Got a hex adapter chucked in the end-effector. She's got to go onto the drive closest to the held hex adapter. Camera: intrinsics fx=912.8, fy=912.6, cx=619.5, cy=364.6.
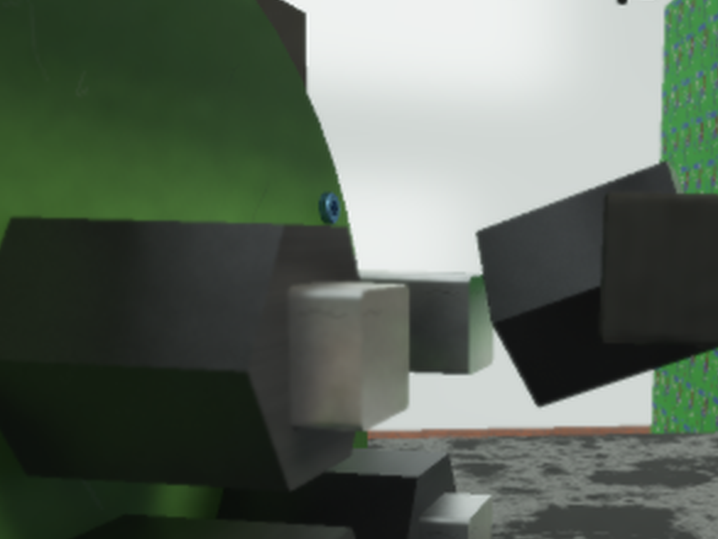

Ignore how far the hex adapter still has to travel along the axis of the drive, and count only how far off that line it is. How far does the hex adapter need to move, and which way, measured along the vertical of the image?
0.8 mm toward the bottom
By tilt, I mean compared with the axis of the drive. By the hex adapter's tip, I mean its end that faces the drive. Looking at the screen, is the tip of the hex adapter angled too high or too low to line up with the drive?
Too low
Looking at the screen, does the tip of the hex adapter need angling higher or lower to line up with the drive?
Higher
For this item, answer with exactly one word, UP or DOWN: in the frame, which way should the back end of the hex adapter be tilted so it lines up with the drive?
DOWN
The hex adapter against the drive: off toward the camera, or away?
away
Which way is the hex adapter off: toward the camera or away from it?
Away from the camera, 2.1 mm.
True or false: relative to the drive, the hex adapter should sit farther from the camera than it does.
False
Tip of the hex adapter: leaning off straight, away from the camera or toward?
Away
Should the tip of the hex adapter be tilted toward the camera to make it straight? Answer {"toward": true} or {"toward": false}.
{"toward": true}
